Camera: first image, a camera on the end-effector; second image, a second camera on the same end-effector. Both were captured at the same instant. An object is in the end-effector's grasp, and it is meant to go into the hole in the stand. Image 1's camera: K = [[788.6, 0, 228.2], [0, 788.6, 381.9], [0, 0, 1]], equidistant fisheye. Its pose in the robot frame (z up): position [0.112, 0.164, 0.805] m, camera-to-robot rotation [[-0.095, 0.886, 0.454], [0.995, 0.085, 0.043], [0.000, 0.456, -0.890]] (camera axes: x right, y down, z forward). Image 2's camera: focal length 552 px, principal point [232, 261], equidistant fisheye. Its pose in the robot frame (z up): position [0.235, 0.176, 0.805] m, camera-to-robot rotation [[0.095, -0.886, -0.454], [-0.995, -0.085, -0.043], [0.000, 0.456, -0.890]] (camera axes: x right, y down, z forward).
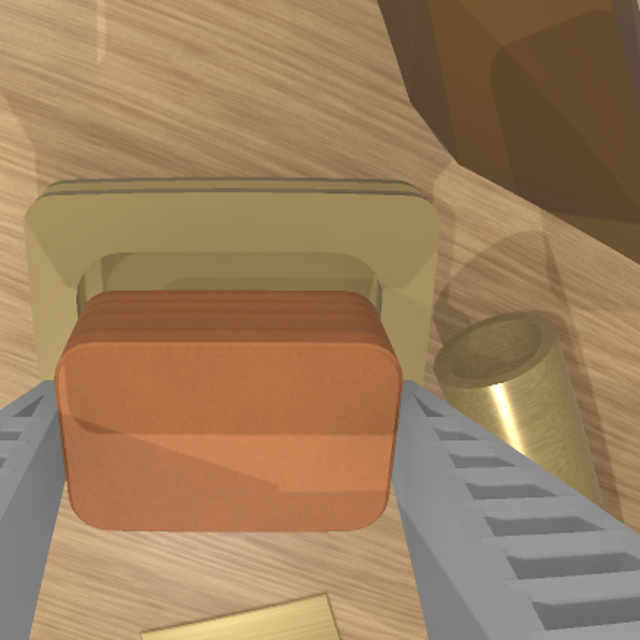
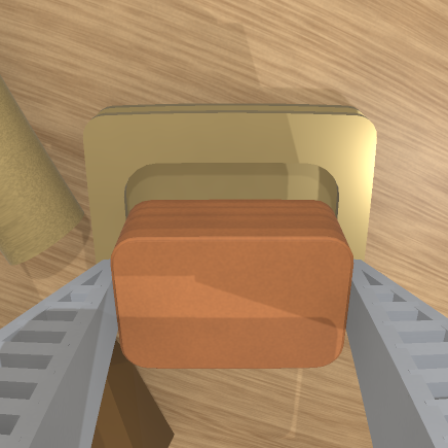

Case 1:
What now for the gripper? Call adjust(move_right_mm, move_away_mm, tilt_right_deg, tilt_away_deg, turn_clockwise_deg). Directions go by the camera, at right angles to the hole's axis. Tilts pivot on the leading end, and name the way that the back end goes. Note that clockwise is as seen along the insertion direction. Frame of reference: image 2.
adjust(0.0, -1.3, 0, 0, 0)
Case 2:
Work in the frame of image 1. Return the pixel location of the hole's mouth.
[229, 351]
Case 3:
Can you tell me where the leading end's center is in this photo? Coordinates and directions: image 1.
[229, 378]
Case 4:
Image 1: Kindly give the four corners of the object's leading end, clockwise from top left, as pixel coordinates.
[81, 293], [376, 294], [362, 456], [96, 455]
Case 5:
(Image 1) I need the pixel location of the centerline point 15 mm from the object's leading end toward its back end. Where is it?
[228, 422]
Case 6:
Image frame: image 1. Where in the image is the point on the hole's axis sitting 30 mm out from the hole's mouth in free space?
[229, 432]
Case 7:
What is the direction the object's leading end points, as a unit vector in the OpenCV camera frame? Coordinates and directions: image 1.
[0.01, -0.46, 0.89]
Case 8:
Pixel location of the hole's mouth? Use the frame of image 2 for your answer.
[231, 233]
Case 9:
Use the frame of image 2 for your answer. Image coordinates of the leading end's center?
[231, 261]
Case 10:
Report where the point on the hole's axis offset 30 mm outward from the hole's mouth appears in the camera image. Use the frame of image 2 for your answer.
[231, 289]
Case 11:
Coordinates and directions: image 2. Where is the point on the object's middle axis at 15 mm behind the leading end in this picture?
[232, 292]
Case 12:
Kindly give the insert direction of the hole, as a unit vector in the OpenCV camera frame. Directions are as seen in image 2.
[0.00, -0.46, 0.89]
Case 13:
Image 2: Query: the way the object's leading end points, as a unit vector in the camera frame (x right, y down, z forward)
[-0.01, -0.46, 0.89]
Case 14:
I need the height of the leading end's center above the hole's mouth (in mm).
14.0 mm
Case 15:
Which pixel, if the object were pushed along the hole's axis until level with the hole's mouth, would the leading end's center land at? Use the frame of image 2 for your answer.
[231, 237]
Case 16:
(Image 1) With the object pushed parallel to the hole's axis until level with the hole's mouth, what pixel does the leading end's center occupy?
[229, 345]
